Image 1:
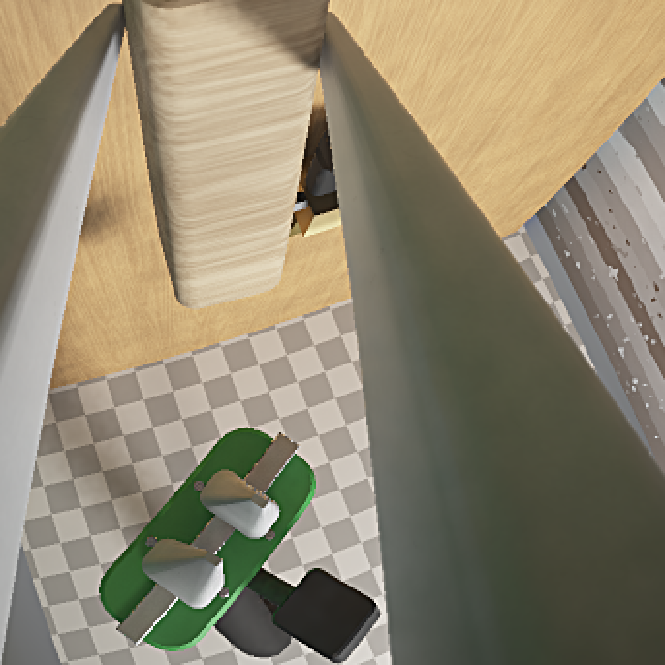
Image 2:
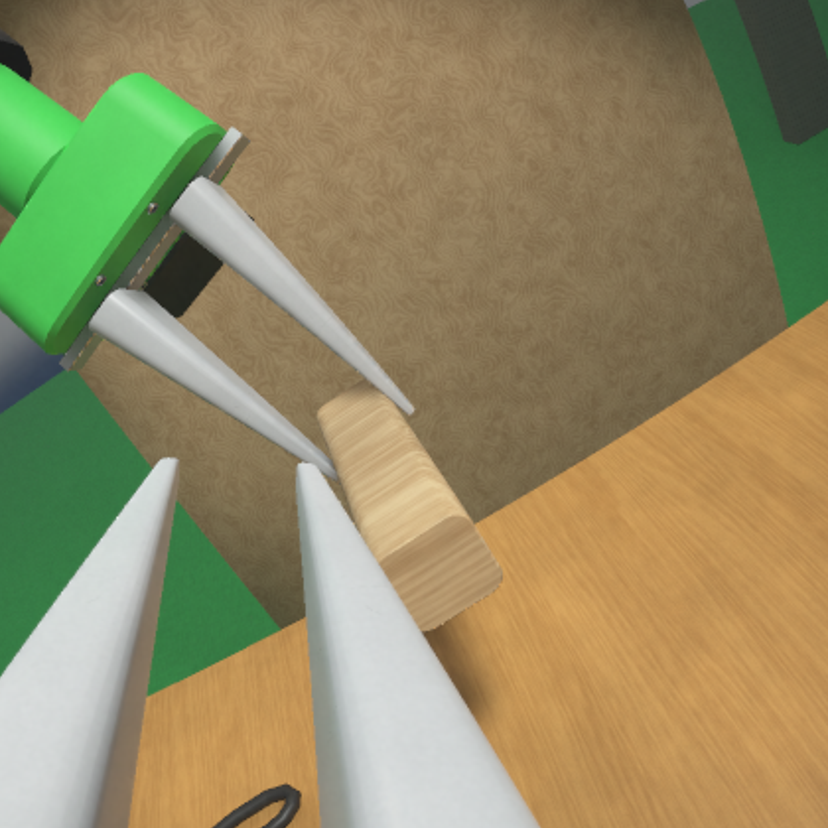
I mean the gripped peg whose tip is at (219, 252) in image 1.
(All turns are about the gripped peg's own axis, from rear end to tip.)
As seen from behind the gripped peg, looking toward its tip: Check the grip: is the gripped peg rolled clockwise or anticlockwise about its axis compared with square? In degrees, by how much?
17° anticlockwise
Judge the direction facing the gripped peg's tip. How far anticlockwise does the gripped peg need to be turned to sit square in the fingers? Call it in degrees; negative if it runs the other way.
17
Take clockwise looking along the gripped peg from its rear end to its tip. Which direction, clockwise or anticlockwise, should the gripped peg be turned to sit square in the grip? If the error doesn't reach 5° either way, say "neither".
Clockwise
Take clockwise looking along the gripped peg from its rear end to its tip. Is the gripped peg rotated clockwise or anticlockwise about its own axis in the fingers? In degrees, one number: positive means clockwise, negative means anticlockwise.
-17
